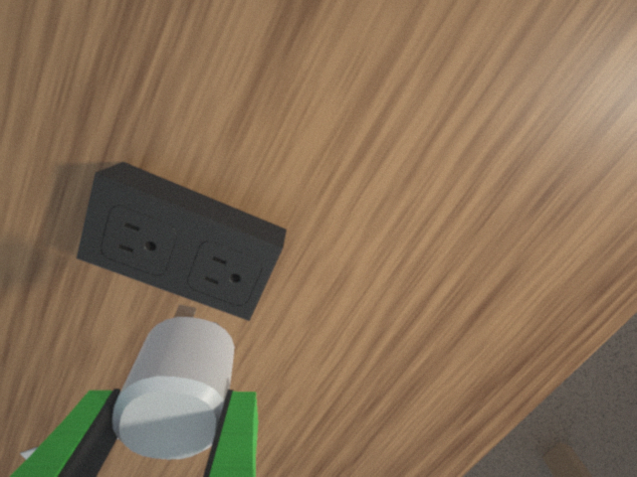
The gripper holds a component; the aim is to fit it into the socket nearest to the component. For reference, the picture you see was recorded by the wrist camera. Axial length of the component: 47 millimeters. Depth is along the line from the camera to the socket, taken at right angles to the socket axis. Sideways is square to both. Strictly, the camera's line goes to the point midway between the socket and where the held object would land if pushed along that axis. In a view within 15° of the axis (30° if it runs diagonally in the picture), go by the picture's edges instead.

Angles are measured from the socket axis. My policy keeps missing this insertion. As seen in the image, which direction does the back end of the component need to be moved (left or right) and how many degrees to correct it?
Left, 6 degrees
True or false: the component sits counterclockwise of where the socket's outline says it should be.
True.
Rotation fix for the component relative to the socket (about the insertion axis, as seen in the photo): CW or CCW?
CW
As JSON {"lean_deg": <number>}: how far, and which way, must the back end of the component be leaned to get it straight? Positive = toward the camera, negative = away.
{"lean_deg": -4}
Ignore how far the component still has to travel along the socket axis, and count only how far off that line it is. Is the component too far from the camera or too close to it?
Too close to the camera, by 6.2 mm.
